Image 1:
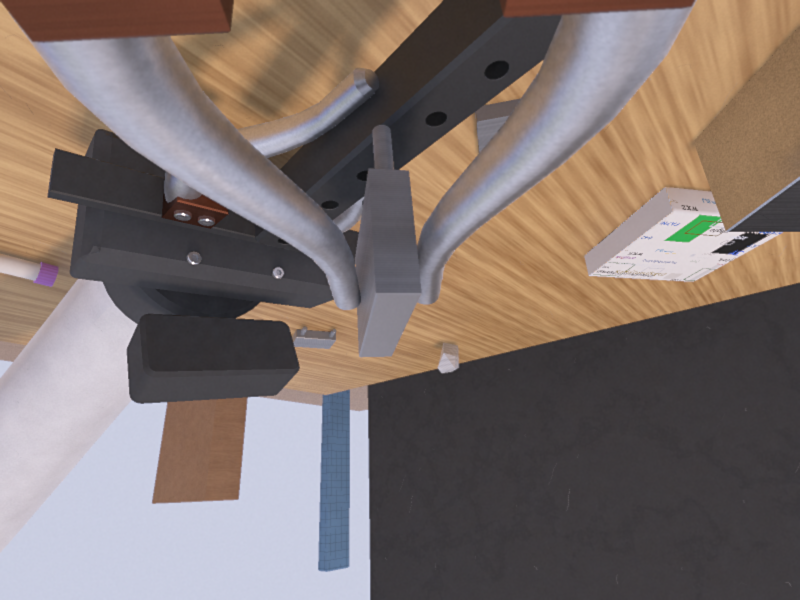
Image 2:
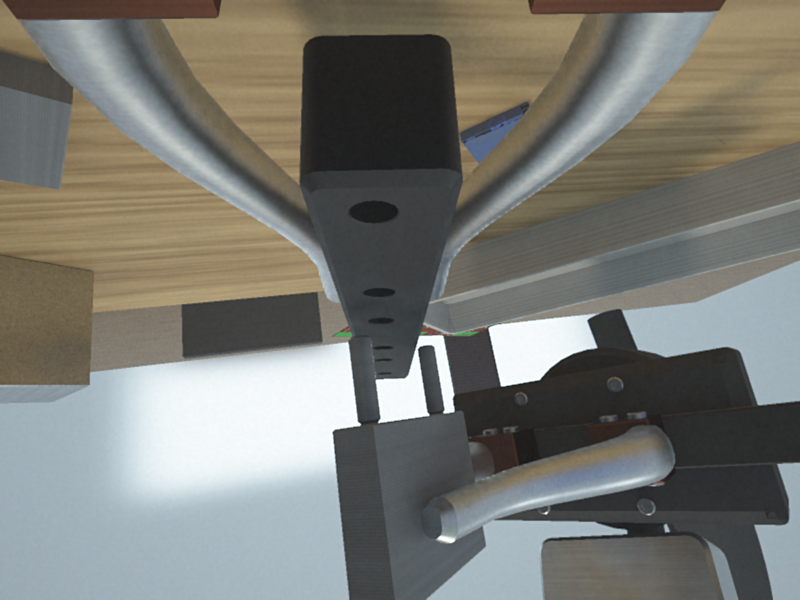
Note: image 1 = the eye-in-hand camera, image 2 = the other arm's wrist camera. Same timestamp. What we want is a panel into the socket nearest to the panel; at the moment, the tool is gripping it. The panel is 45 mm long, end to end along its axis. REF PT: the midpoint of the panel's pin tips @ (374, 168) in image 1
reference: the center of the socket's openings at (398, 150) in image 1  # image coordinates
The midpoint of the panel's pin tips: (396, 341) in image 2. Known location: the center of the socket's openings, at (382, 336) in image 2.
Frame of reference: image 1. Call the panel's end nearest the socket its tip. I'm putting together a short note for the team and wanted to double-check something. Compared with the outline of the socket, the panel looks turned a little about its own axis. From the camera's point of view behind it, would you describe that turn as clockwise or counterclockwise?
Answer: Counterclockwise
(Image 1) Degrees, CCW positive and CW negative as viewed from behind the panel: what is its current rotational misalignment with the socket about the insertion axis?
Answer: 32°
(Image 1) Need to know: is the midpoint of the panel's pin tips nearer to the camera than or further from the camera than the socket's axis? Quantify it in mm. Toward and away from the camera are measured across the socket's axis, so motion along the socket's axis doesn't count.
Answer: further, 3 mm
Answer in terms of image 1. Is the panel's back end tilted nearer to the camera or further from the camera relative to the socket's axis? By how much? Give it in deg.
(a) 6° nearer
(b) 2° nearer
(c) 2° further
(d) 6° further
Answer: a
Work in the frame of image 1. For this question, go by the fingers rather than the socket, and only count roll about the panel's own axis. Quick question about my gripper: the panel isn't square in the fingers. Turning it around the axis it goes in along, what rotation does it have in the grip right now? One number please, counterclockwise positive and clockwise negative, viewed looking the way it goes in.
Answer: -10°
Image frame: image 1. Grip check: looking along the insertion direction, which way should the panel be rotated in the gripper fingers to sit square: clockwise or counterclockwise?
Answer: Counterclockwise
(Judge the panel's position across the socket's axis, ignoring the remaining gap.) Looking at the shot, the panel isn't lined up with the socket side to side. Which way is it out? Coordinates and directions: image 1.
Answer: Left
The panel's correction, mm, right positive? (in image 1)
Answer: 7 mm
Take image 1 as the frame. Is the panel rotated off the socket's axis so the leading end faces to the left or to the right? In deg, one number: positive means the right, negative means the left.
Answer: 2
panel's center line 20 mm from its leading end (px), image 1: (379, 234)
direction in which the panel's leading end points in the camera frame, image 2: [-0.14, -0.96, 0.25]
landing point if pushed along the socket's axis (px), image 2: (395, 329)
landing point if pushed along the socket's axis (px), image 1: (373, 159)
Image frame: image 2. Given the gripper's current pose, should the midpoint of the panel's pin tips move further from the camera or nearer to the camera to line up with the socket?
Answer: further
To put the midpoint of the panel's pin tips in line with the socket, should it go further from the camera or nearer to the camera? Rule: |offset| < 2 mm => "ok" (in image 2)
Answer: further
